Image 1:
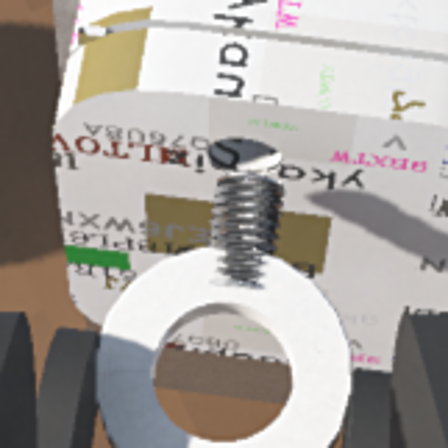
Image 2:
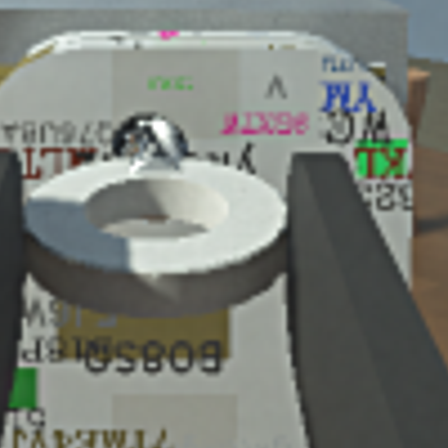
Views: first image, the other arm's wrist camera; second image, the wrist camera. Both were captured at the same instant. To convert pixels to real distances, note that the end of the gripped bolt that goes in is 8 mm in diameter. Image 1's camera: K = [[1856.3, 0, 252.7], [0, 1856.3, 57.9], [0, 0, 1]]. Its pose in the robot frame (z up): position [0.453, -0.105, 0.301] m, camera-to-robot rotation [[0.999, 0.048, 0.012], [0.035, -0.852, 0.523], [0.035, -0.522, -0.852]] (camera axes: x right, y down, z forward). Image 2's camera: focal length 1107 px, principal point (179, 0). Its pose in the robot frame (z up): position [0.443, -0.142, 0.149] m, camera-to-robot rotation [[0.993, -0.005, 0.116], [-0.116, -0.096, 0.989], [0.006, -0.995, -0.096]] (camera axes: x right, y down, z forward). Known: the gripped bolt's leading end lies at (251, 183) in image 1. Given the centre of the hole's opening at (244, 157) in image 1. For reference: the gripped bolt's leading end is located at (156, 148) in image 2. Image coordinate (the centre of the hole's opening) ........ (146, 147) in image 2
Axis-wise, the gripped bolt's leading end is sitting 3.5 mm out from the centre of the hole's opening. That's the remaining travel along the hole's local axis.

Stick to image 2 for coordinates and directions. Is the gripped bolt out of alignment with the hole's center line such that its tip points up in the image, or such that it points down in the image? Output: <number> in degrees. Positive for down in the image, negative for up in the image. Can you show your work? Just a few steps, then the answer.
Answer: Tip at (156, 148)
30 mm back along its center line: (155, 265)
If it were straight, that would be at (157, 220)
The difference has a component of 46.5 px down in the image
At about 10.16 px/mm, that's 46.5 / 10.16 = 4.6 mm
Its rear end leans asin(4.6 / 30) = 9° that way, so its tip points up in the image
So: -9

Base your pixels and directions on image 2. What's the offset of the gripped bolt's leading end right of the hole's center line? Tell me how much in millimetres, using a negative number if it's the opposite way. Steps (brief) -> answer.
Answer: Tip at (156, 148), hole at (146, 147)
Gap along the axis ≈ 3.5 mm
Pushed straight in, it lands at (155, 141)
Its miss has a component of 9.6 px right
Scale that way ≈ 7.96 px/mm
Offset = 9.6 / 7.96 = 1.2 mm
So: +1.2

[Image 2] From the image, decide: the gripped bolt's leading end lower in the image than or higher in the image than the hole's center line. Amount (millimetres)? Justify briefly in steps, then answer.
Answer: Tip at (156, 148), hole at (146, 147)
Gap along the axis ≈ 3.5 mm
Pushed straight in, it lands at (155, 141)
Its miss has a component of 5.0 px up in the image
Scale that way ≈ 7.82 px/mm
Offset = 5.0 / 7.82 = 0.6 mm
So: 0.6 mm higher
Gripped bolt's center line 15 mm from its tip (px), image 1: (232, 313)
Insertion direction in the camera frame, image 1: [0.13, -0.84, 0.52]
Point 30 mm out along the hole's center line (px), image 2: (145, 216)
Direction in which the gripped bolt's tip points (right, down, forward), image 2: [-0.02, -0.25, 0.97]
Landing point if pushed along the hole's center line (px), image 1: (255, 155)

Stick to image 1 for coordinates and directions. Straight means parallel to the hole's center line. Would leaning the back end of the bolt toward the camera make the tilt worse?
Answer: No

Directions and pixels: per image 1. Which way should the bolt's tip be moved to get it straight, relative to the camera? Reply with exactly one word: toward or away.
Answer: away
